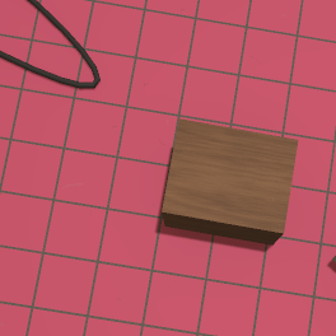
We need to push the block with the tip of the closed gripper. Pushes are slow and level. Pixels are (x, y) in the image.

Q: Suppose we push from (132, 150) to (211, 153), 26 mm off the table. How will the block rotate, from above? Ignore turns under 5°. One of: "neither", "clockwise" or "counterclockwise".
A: clockwise
